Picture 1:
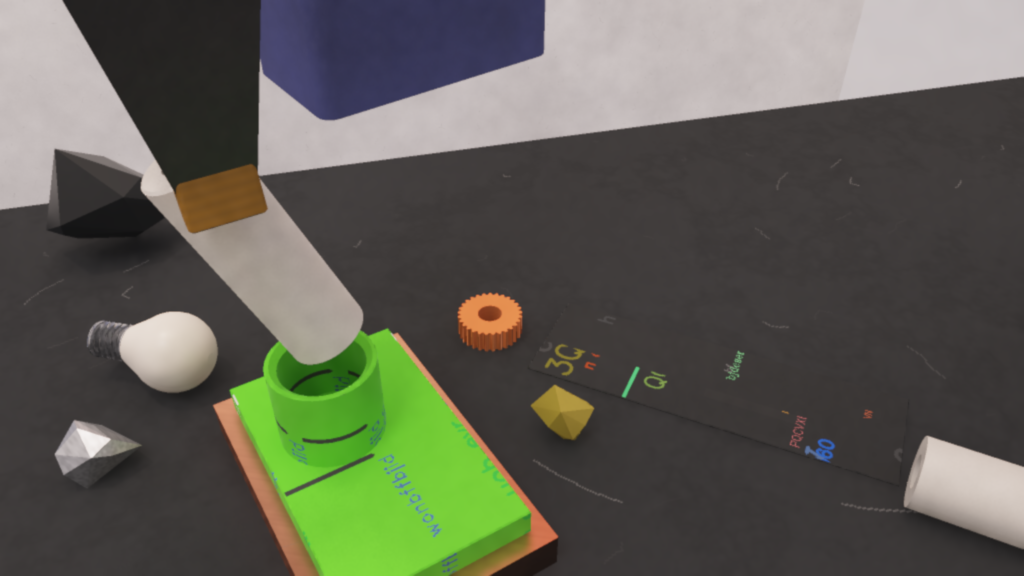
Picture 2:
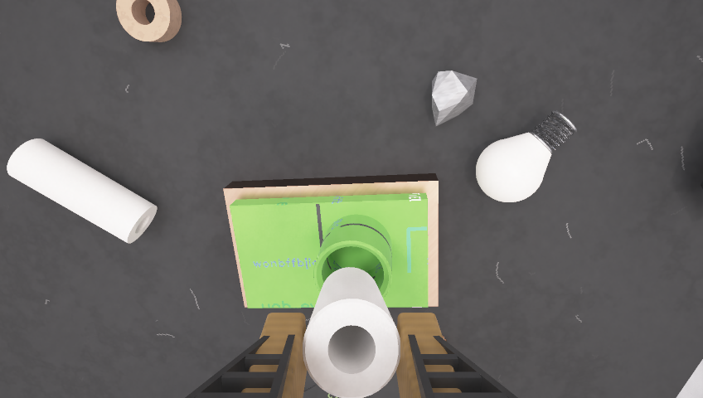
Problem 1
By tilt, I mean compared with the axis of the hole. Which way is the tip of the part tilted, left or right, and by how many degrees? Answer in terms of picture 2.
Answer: Left, 2 degrees

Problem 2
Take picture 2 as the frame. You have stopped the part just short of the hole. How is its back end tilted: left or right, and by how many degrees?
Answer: Right, 2°

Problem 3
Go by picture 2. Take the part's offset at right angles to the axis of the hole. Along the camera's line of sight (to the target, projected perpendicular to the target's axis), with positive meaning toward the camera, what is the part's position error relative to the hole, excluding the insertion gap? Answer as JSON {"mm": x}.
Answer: {"mm": -3.3}

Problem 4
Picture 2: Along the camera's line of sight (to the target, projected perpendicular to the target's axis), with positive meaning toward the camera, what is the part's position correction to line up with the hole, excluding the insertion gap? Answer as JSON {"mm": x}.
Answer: {"mm": 3.3}

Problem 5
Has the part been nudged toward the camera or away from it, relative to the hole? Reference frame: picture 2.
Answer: Away from it

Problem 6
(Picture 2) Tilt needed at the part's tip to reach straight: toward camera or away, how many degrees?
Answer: Toward, 23°
